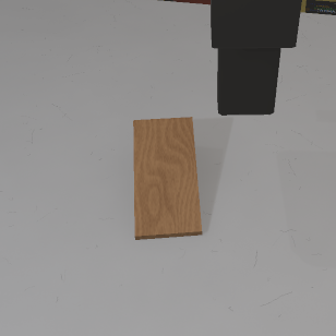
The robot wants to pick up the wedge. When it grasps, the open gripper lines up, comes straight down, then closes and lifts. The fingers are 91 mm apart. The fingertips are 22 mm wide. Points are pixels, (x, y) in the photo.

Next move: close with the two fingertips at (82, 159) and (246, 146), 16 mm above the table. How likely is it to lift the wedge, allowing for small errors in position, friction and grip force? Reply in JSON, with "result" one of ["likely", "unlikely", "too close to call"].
{"result": "too close to call"}
